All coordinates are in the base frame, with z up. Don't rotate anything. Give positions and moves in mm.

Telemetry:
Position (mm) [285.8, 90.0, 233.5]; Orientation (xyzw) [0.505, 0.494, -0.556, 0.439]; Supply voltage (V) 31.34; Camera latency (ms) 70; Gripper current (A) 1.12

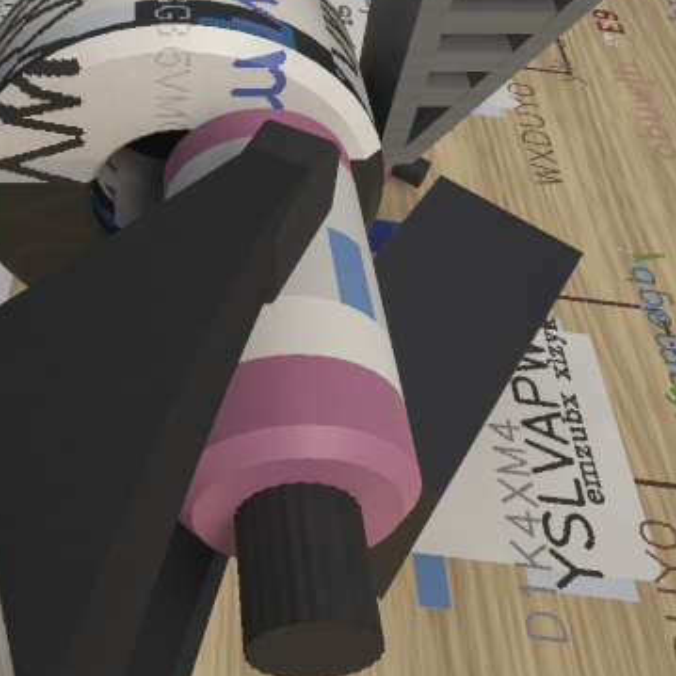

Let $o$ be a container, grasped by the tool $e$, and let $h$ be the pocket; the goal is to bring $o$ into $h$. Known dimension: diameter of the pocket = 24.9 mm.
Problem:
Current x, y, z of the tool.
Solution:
[285.8, 90.0, 233.5]
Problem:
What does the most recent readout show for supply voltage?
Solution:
31.34 V
